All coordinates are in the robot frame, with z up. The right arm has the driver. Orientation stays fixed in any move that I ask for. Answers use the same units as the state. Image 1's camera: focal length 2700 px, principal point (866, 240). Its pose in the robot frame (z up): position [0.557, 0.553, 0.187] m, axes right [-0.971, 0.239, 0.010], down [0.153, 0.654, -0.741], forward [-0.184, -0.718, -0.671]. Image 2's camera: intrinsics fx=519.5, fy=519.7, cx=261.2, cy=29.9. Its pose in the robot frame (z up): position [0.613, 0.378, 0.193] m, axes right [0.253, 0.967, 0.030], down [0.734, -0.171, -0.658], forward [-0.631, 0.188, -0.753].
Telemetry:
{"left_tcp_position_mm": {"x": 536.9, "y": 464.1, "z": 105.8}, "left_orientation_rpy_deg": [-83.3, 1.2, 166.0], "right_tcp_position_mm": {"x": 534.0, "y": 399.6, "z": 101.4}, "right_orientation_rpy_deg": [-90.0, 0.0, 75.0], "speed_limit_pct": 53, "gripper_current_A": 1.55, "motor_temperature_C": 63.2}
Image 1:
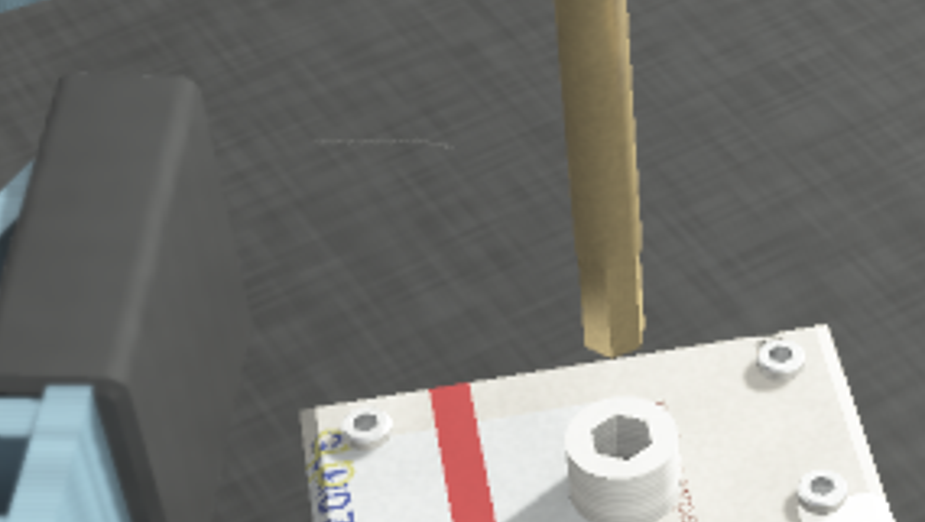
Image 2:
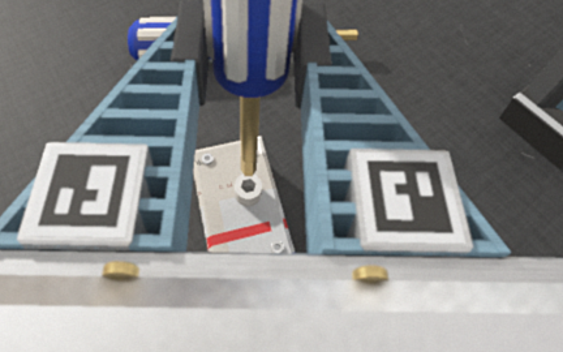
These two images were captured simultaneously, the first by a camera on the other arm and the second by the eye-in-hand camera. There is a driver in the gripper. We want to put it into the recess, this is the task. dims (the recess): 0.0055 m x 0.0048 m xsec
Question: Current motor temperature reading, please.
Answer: 63.2 C

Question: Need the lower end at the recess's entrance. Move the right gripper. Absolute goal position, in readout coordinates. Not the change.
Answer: {"x": 534.0, "y": 399.6, "z": 90.0}
